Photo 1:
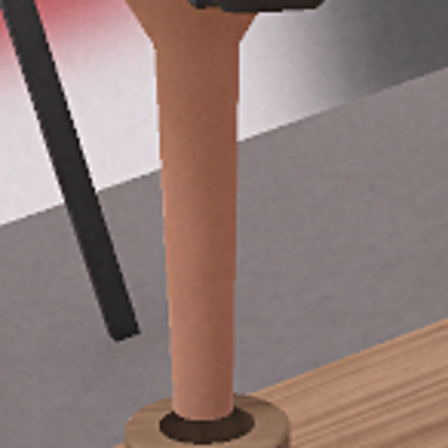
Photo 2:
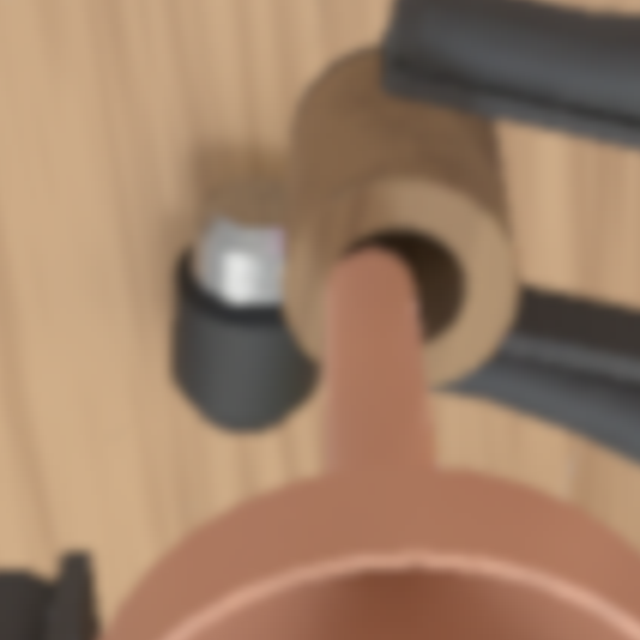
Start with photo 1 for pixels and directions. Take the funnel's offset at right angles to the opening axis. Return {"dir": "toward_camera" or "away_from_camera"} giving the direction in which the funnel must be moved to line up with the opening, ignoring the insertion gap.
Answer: {"dir": "toward_camera"}
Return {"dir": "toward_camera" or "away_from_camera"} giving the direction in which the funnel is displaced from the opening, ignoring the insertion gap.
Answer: {"dir": "away_from_camera"}
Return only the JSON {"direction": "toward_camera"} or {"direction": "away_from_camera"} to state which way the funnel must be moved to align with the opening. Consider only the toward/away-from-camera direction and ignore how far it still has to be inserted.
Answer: {"direction": "toward_camera"}
